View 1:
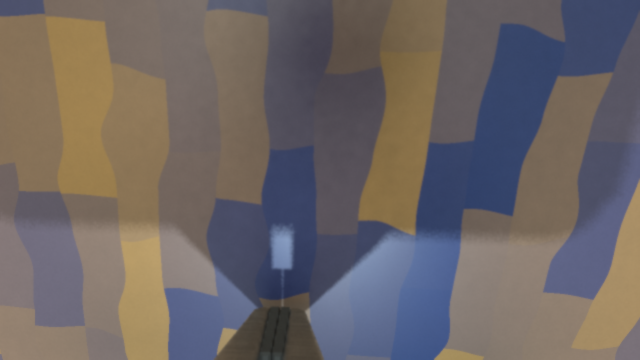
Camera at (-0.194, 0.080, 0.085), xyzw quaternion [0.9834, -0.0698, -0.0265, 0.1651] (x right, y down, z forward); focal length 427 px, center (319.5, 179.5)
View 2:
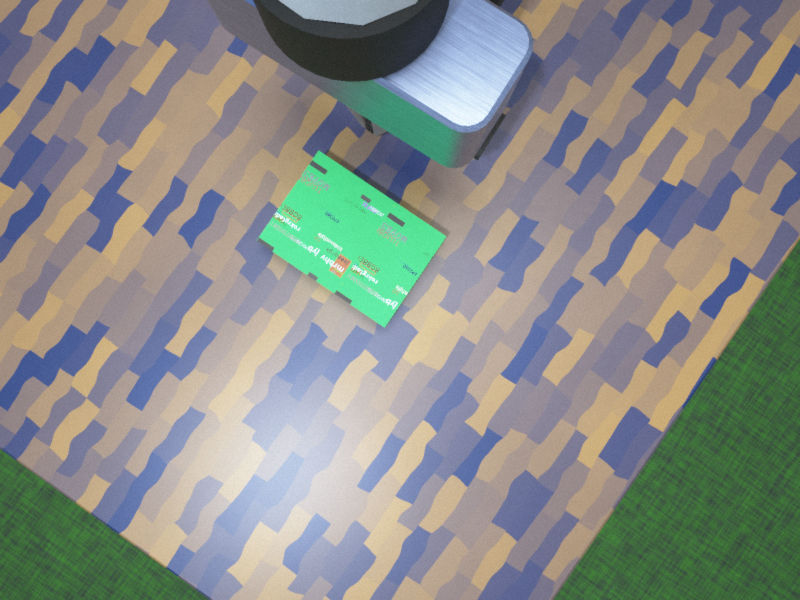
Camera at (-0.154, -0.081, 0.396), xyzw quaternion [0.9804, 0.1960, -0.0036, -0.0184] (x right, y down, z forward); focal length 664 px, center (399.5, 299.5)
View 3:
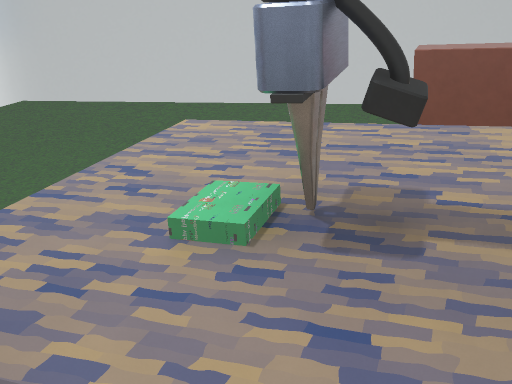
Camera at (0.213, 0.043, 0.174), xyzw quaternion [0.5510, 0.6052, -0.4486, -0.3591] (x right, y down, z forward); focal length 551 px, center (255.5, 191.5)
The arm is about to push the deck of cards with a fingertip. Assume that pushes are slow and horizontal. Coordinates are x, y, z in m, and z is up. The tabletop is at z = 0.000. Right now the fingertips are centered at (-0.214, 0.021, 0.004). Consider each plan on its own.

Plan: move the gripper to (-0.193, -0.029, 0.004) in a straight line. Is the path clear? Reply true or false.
false

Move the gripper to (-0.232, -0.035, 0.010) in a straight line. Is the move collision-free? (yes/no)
no

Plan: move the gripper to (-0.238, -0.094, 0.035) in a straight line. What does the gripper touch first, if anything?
The deck of cards
